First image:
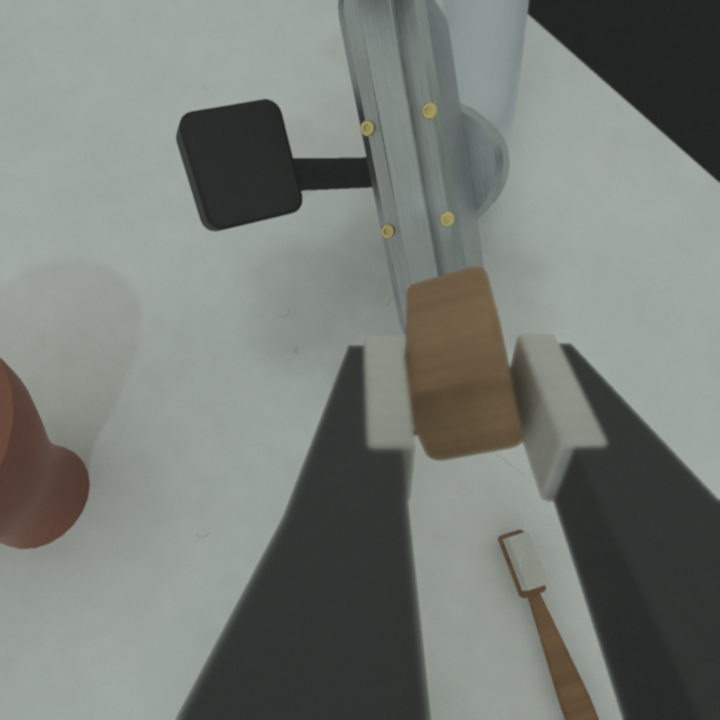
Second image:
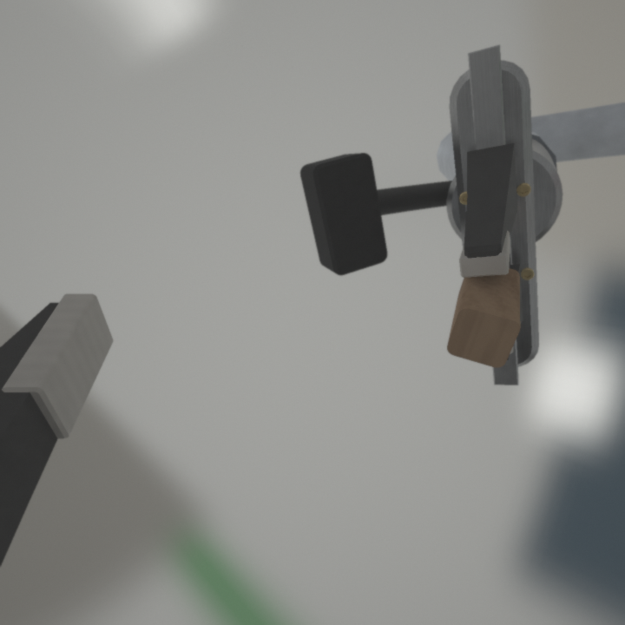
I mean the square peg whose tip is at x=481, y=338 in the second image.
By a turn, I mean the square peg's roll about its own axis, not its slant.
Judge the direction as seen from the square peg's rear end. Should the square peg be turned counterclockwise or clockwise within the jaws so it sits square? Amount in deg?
21° clockwise
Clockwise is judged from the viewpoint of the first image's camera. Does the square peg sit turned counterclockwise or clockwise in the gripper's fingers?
counterclockwise
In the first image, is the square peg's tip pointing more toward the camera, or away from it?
away
